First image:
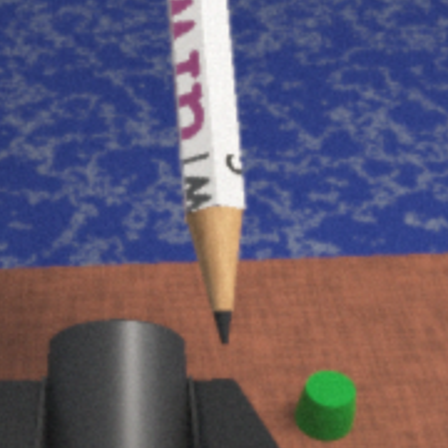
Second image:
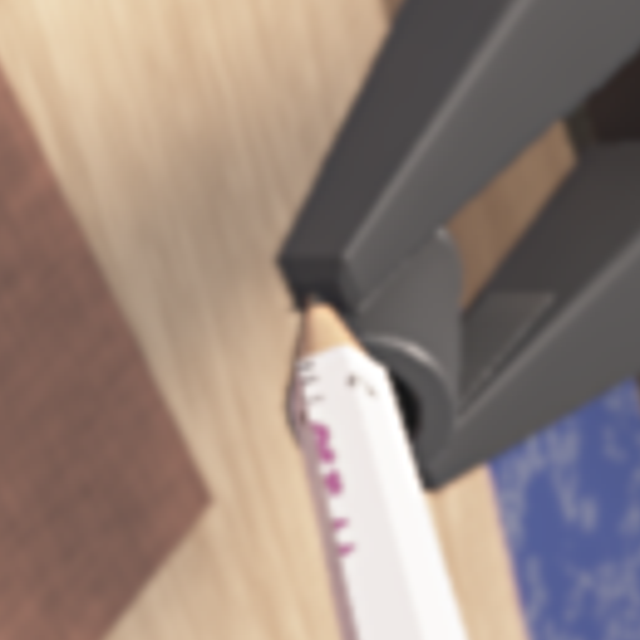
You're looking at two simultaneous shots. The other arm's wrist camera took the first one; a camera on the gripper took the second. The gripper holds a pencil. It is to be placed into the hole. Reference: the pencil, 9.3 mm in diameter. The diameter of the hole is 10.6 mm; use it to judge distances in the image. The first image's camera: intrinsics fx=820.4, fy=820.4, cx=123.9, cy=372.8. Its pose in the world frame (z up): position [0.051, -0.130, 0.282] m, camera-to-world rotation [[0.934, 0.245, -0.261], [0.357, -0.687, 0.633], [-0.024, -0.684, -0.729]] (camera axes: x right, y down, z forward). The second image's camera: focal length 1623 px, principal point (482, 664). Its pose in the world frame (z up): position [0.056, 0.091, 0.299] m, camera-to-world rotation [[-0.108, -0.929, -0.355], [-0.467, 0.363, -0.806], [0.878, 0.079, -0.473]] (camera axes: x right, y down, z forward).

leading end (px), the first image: (224, 344)
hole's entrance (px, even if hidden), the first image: (116, 344)
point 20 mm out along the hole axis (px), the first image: (116, 216)
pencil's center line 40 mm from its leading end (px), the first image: (202, 75)
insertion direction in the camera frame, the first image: [0.01, 0.95, -0.33]
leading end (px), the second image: (313, 298)
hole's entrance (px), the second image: (370, 414)
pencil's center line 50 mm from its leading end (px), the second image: (386, 582)
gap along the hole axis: 0.2 mm
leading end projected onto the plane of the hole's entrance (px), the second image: (314, 297)
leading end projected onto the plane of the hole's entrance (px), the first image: (225, 346)
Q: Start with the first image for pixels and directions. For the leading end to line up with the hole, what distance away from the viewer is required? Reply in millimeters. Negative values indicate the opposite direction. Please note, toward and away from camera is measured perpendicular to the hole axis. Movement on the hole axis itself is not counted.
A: -1.9
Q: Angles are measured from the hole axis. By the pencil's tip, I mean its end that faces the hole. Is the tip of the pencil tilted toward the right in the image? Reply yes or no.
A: yes
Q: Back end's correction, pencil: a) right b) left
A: a
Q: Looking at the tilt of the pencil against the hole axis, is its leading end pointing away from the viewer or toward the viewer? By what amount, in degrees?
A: away, 11 degrees
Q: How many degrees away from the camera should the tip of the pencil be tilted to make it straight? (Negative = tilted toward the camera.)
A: -11°
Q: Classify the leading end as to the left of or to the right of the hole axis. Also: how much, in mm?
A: right, 15.0 mm
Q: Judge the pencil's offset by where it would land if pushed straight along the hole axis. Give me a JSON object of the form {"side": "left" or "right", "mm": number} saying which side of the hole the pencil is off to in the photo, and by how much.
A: {"side": "right", "mm": 15.0}
